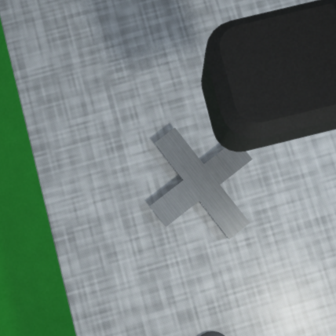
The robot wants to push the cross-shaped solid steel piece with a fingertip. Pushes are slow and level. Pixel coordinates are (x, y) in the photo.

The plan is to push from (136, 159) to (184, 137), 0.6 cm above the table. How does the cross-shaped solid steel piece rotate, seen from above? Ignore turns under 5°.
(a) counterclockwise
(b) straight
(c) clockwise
c

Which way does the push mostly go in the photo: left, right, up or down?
right
